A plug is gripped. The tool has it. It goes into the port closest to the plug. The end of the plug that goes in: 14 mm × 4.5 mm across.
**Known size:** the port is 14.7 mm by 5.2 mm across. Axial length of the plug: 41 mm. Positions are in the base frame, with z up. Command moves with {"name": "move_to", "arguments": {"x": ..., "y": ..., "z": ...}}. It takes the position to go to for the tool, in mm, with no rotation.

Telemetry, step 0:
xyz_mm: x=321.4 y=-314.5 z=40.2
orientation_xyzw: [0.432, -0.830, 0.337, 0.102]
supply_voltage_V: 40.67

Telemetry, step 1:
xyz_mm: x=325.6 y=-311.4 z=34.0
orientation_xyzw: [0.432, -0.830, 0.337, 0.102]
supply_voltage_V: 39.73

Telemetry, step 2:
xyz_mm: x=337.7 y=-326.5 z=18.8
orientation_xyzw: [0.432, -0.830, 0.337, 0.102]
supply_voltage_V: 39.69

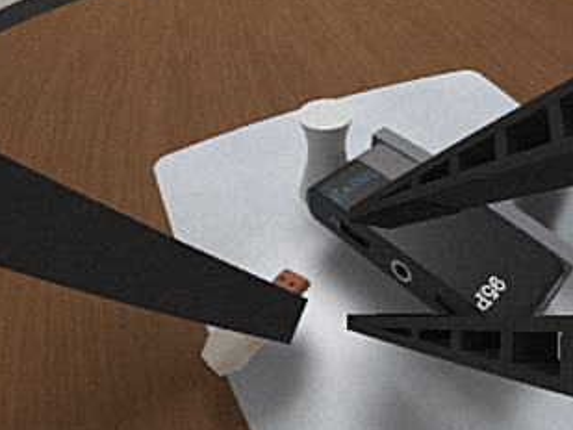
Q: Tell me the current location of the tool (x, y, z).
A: x=337.7 y=-326.5 z=18.8

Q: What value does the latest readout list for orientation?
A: [0.432, -0.830, 0.337, 0.102]
